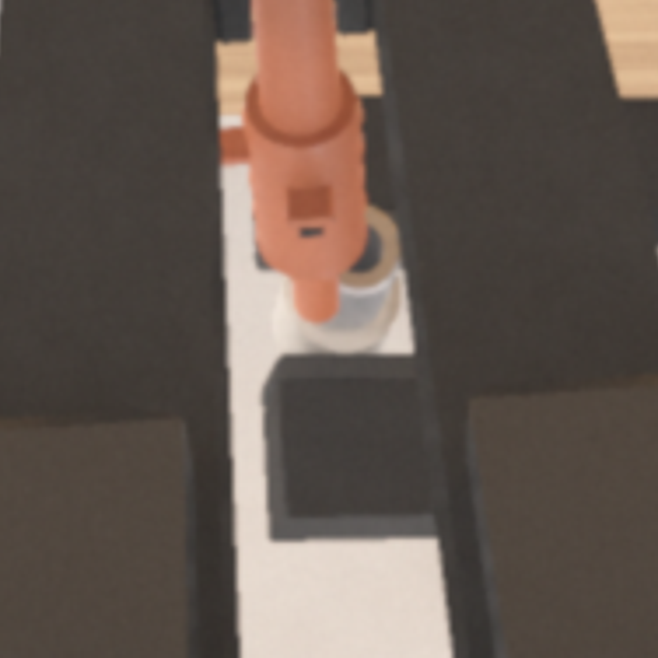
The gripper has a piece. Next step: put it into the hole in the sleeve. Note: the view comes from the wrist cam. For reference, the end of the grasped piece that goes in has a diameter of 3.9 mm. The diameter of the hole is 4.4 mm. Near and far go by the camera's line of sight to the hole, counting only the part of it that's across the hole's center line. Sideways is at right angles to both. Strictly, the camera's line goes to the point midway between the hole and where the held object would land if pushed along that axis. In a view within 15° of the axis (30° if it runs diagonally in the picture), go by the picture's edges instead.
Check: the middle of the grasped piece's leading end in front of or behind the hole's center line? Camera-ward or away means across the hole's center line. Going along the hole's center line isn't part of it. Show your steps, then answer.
Tip at (317, 302), hole at (357, 247)
Gap along the axis ≈ 0.7 mm
Pushed straight in, it lands at (316, 304)
Its miss has a component of 69.2 px toward the viewer
Scale that way ≈ 11.91 px/mm
Offset = 69.2 / 11.91 = 5.8 mm
Answer: in front
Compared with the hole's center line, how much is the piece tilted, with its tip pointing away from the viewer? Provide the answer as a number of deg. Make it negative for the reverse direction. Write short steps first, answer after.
Tip at (317, 302)
30 mm back along its center line: (299, 82)
If it were straight, that would be at (357, 181)
The difference has a component of 76.3 px away from the viewer
At about 13.64 px/mm, that's 76.3 / 13.64 = 5.6 mm
Its back end leans asin(5.6 / 30) = 11° that way, so its tip points toward the viewer
Answer: -11
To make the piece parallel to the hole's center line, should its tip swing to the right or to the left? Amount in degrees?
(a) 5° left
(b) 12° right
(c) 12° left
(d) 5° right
c
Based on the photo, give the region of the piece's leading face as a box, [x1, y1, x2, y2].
[293, 281, 340, 324]
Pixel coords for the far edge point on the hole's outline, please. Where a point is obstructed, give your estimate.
(366, 223)
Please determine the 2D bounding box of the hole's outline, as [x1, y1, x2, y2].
[332, 221, 383, 273]
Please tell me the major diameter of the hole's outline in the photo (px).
54 px
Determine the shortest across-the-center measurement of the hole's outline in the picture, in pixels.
50 px
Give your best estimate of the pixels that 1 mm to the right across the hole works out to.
12.0
